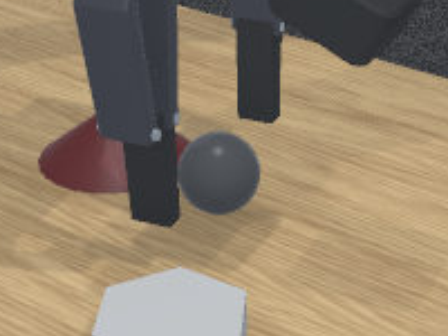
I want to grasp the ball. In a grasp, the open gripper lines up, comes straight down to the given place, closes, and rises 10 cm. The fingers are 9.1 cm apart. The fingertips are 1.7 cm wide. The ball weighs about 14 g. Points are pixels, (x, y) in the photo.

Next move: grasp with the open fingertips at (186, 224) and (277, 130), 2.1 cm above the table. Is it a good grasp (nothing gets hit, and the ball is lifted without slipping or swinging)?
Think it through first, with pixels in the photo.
Way in: clear.
The fingers overlap it by 1.5 cm from their tips.
Width at the pads: 3.4 cm
Once gripped, the pads press on it about 10° from head-on.
Weight: about 14 g
Center of mass: (218, 173), 0.9 cm horizontally from the middle of where it's gripped
The pads can hold that.
Answer: Yes
